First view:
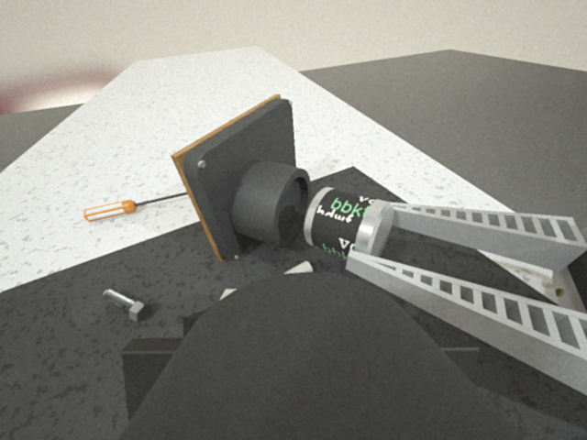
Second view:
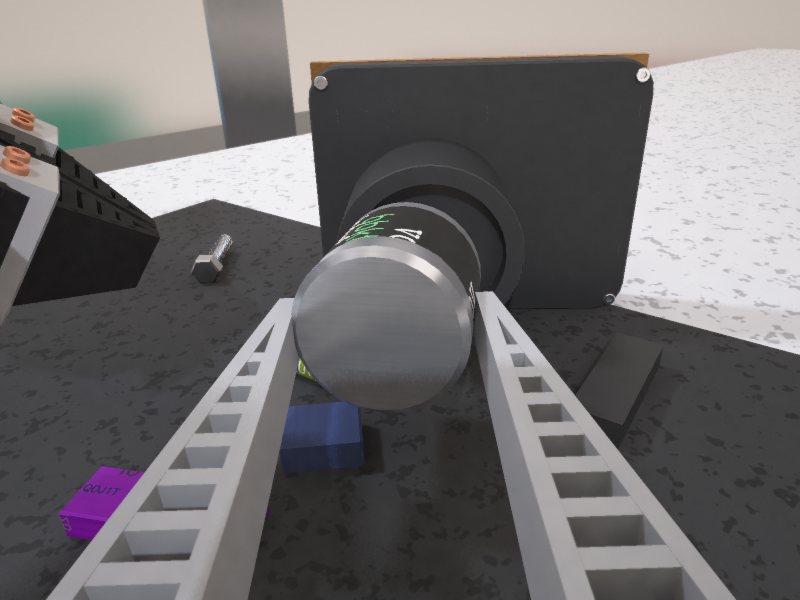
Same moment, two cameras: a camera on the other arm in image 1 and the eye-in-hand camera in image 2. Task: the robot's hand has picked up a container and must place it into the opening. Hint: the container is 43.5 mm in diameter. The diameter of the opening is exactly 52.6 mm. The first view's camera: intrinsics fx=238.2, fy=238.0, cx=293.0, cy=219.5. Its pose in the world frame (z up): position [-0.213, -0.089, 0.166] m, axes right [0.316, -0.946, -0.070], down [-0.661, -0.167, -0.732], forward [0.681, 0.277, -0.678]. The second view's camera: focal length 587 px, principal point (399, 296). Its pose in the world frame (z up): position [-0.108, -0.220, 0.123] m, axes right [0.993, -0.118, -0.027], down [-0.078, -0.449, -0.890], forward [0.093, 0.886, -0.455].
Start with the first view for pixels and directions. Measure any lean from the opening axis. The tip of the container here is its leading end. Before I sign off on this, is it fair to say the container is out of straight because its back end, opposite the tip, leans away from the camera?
No

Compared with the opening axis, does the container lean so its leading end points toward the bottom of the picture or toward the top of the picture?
up

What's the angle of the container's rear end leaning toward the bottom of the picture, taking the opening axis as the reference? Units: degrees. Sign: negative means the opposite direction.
2

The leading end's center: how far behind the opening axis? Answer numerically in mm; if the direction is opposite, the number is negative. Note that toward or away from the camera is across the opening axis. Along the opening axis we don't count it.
-8.9

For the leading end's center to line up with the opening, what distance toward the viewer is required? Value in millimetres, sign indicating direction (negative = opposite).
-8.9
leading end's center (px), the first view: (319, 216)
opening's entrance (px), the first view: (294, 209)
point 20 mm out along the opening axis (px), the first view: (317, 215)
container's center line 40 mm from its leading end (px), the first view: (372, 233)
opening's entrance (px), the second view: (429, 258)
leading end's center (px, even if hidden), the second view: (409, 271)
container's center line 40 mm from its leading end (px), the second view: (382, 326)
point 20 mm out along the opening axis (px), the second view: (430, 283)
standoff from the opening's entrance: 23.6 mm
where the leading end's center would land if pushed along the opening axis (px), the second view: (410, 242)
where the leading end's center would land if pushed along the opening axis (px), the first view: (290, 208)

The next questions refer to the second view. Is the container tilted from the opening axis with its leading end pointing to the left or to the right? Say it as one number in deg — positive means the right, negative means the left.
8

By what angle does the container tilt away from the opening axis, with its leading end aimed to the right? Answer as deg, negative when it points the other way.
8
